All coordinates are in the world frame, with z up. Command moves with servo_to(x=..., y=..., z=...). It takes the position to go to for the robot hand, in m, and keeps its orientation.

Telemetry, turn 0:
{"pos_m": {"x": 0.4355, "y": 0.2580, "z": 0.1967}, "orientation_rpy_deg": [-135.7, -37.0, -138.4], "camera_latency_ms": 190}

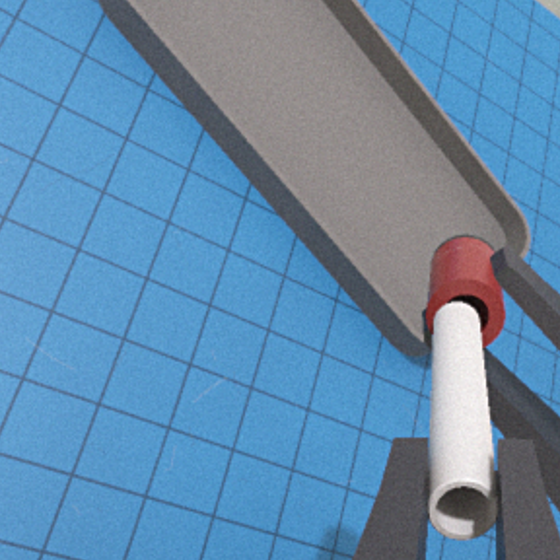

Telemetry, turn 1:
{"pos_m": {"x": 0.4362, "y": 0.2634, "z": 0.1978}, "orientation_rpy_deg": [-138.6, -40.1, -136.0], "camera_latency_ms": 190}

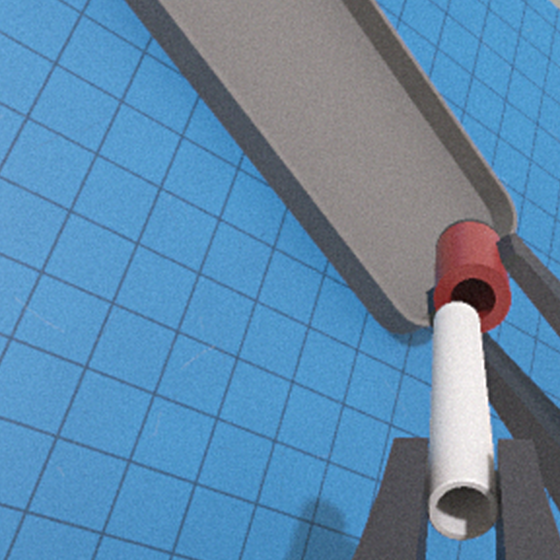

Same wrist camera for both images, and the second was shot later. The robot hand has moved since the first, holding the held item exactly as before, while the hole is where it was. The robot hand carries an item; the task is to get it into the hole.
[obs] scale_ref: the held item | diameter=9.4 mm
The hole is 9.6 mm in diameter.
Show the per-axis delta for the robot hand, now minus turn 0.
{"x": 0.0007, "y": 0.0054, "z": 0.0011}
